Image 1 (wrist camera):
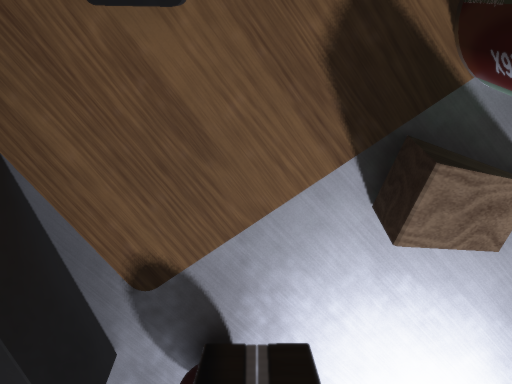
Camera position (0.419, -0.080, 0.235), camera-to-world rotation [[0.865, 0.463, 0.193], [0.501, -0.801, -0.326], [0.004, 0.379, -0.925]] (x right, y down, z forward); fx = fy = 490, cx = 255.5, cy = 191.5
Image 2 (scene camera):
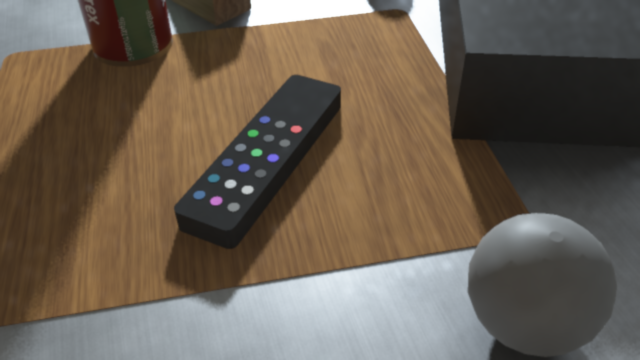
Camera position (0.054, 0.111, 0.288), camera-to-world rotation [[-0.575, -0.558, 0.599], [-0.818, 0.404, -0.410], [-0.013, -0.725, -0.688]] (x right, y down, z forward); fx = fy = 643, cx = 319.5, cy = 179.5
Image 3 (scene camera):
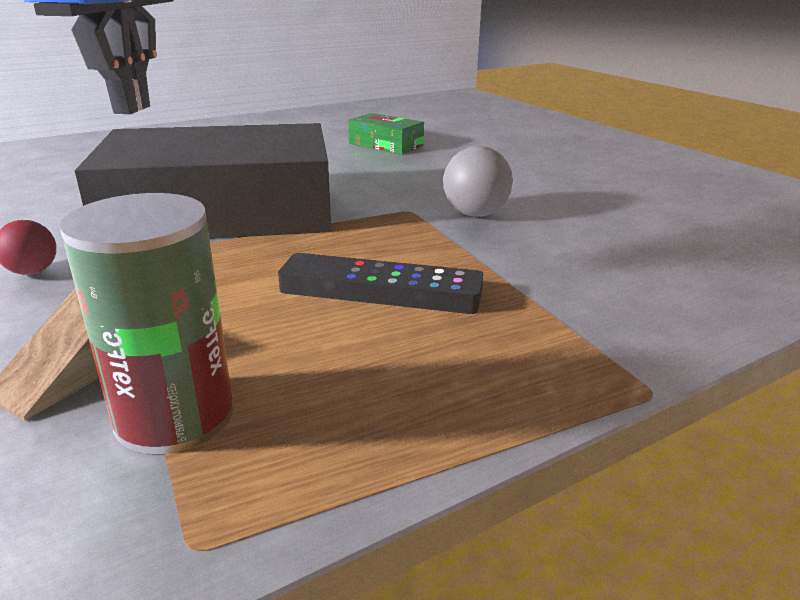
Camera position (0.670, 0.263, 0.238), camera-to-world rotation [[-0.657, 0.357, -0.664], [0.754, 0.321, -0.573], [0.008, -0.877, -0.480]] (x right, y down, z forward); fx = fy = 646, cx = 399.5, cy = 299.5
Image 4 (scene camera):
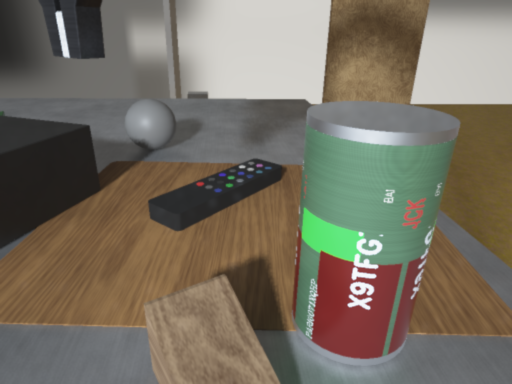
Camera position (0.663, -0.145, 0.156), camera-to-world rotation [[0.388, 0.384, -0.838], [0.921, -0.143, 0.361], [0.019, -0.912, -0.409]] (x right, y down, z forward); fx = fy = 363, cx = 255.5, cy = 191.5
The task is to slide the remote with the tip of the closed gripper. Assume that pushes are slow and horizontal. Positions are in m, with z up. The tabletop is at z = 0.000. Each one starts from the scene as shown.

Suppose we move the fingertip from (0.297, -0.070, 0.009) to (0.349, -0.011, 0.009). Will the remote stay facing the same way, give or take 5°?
No

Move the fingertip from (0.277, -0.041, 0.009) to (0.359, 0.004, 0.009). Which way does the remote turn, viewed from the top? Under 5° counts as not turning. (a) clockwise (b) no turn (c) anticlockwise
a

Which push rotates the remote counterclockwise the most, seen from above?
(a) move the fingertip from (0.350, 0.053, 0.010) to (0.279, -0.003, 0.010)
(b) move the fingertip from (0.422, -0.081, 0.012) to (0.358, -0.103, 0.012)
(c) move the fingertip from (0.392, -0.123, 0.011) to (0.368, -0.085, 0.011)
(a)

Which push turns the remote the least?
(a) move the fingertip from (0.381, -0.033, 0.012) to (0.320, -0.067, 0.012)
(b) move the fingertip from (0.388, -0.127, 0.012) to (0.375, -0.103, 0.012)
(b)

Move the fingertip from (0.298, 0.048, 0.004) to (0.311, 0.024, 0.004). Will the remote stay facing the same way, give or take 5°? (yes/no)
yes

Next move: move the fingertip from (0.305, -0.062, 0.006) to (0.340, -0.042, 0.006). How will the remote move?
It slides along with almost no turn.
